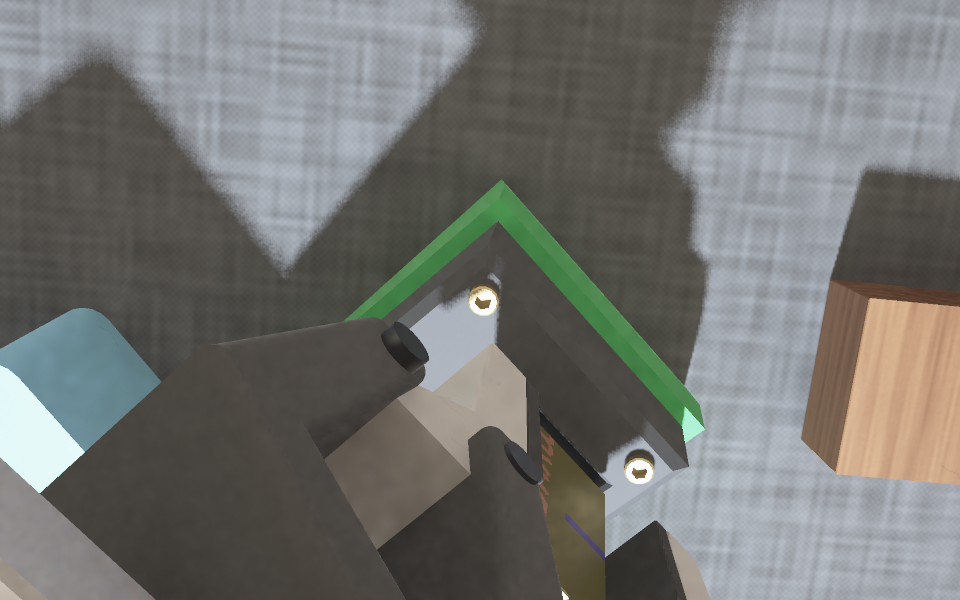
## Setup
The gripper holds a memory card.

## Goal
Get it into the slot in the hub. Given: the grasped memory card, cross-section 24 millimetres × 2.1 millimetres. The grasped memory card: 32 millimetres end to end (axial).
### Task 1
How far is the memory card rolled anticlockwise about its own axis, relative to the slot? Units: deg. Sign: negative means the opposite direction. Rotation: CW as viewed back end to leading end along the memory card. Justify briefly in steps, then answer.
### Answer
Across its leading end, its midline runs from (496, 386) to (599, 497)
Matched to the slot, that would run from (496, 386) to (599, 497)
So it's rolled about 0°
Answer: 0
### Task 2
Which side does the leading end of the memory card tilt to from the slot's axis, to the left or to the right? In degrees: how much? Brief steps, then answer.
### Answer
Leading end at (548, 442)
10 mm back along its center line: (544, 476)
If it were straight, that would be at (544, 476)
The difference has a component of 0.0 px to the right
At about 7.1 px/mm, that's 0.0 / 7.1 = 0.0 mm
Its back end leans asin(0.0 / 10) = 0° that way
Answer: 0 degrees
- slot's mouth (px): (549, 434)
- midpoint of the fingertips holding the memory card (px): (536, 504)
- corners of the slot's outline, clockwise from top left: (491, 383), (503, 374), (606, 484), (594, 493)
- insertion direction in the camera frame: [0.12, -0.34, 0.93]
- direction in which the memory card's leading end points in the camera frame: [0.12, -0.34, 0.93]
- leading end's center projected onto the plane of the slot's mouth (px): (549, 434)
